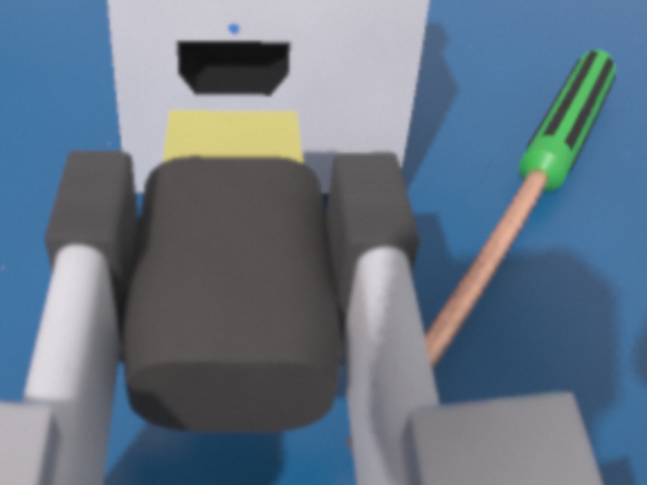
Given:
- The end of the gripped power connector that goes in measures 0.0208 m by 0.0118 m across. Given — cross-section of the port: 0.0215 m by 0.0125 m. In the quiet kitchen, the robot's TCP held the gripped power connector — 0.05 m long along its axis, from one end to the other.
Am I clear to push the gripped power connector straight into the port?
Yes. It's lined up and straight, so guide it straight in.
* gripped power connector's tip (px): x=232, y=138
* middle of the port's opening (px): x=233, y=68
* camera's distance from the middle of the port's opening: 14.0 cm
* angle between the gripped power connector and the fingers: 0°
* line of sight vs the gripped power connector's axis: 38°
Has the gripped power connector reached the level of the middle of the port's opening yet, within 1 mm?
no
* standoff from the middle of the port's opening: 21 mm
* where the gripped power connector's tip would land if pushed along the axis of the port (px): x=233, y=69
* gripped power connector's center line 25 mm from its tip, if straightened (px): x=232, y=246
